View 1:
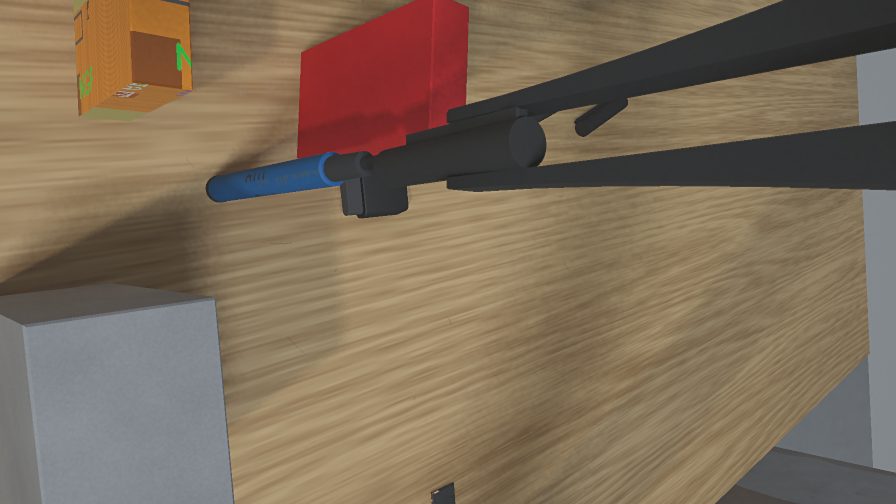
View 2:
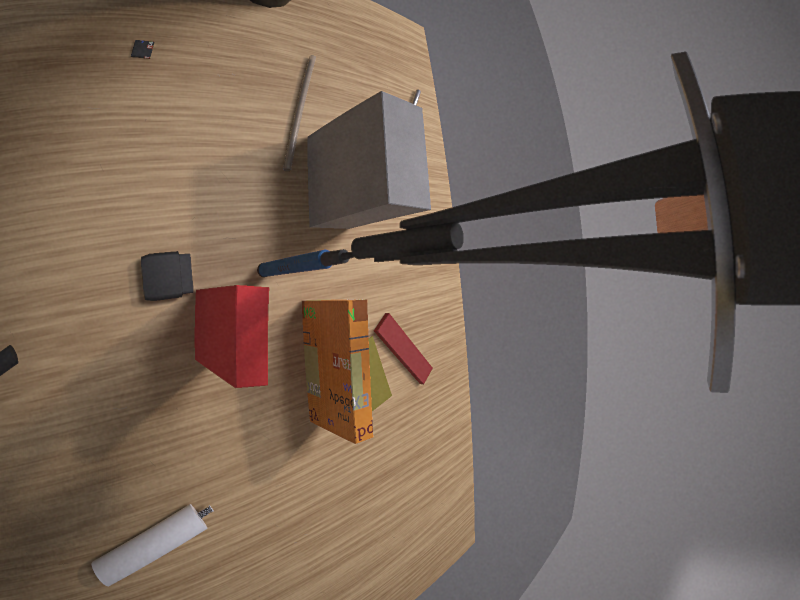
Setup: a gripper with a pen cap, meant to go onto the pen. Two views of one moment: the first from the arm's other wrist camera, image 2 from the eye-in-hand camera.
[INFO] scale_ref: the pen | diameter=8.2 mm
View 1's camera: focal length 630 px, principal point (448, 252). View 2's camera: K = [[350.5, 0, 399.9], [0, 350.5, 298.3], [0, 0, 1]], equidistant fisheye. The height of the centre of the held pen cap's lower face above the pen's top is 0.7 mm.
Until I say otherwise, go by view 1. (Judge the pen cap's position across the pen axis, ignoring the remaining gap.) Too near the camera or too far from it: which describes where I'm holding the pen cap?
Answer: Too near the camera.

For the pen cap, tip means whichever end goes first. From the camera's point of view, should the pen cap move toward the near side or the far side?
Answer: Toward the far side.

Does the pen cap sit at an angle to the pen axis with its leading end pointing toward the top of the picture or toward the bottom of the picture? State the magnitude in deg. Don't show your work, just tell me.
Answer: 1 degree down

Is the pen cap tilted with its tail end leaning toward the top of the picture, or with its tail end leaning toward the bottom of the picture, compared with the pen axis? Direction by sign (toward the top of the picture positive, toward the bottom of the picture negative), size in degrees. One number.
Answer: +1

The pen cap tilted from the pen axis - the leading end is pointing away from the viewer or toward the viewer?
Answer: Away

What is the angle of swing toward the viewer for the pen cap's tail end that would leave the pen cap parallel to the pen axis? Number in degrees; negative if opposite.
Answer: -6

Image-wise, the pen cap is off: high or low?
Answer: Low

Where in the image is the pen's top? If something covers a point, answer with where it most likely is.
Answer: (388, 159)

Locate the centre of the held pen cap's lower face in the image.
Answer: (389, 168)

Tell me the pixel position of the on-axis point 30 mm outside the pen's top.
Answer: (462, 146)

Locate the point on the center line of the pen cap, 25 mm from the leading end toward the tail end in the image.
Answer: (442, 159)

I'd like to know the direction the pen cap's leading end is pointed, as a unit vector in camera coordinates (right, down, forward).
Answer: [-0.60, -0.01, 0.80]

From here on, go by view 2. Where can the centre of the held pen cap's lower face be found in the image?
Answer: (358, 248)

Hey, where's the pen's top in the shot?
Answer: (357, 254)

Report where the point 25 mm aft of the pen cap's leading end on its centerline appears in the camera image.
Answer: (397, 243)

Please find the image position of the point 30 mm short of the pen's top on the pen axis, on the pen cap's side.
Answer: (400, 247)

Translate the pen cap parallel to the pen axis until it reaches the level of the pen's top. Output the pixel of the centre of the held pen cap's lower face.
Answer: (357, 248)

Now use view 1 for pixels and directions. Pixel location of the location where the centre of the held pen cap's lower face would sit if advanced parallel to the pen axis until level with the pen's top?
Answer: (388, 169)
